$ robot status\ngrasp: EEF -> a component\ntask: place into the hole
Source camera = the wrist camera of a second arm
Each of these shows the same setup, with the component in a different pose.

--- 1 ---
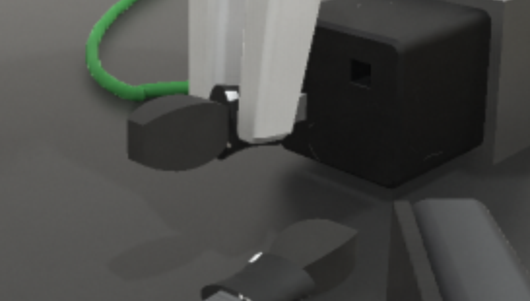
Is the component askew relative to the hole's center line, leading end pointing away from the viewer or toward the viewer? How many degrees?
1 degree toward
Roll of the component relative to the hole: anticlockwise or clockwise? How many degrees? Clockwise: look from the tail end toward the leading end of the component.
4 degrees anticlockwise
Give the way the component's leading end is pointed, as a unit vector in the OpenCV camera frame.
[0.76, -0.13, 0.63]

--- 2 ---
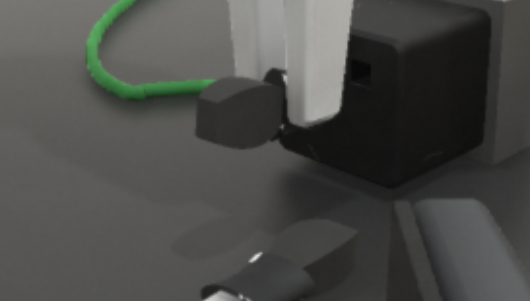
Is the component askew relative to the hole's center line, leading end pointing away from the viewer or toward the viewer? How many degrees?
8 degrees away
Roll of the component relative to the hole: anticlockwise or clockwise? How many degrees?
1 degree anticlockwise
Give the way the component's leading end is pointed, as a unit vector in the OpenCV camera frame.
[0.66, -0.09, 0.74]

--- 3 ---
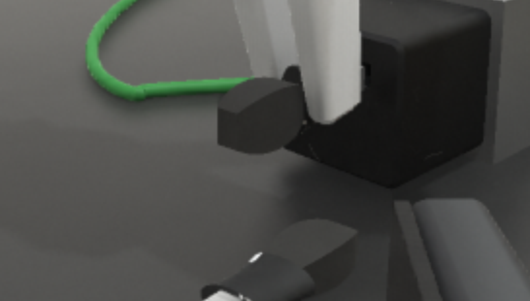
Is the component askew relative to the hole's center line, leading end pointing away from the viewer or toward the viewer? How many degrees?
3 degrees away
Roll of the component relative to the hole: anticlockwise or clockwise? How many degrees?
0 degrees
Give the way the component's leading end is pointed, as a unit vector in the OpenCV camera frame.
[0.68, -0.23, 0.70]

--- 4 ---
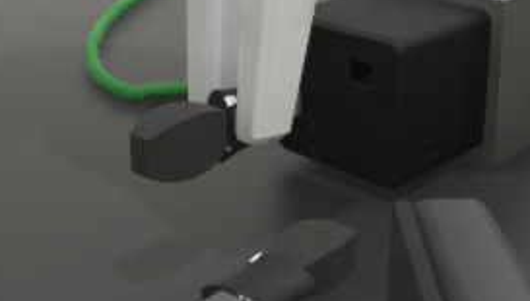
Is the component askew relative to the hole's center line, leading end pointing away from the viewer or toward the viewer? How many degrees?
0 degrees
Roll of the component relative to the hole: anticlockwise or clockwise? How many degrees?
0 degrees
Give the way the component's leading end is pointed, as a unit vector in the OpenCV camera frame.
[0.72, -0.22, 0.66]

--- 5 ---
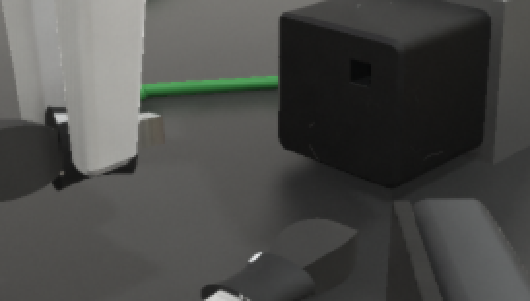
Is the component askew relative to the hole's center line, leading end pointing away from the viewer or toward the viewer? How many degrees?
7 degrees toward
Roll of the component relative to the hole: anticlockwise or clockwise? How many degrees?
9 degrees anticlockwise
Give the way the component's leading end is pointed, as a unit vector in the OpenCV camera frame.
[0.83, -0.13, 0.55]

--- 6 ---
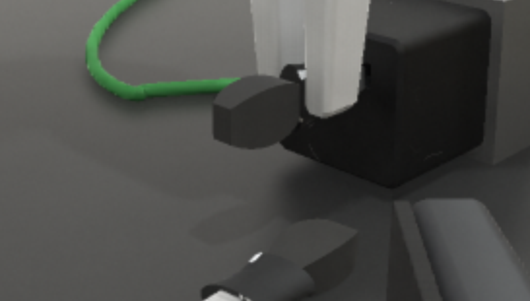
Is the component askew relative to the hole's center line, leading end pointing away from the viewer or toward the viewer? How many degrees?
0 degrees
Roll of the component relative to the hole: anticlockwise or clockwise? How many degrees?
0 degrees
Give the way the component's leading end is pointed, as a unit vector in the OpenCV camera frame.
[0.72, -0.21, 0.66]

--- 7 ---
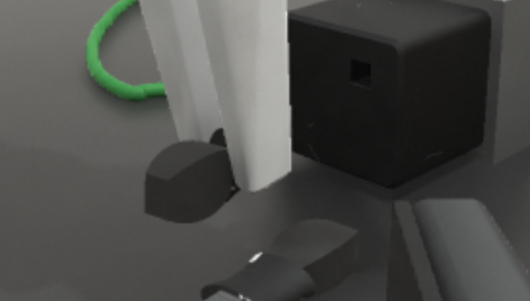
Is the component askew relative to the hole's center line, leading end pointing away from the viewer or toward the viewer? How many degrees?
11 degrees away
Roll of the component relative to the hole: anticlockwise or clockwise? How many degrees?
0 degrees
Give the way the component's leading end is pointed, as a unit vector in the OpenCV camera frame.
[0.58, -0.18, 0.79]

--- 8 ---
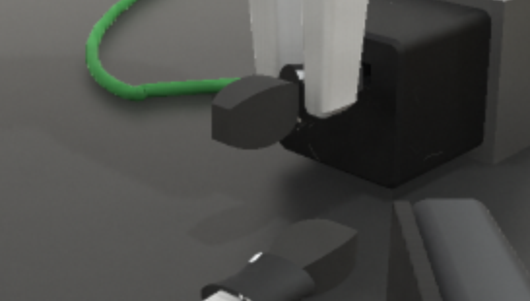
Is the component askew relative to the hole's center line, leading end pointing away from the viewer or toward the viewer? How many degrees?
0 degrees
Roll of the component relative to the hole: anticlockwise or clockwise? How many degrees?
0 degrees
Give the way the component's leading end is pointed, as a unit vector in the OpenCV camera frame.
[0.72, -0.21, 0.66]
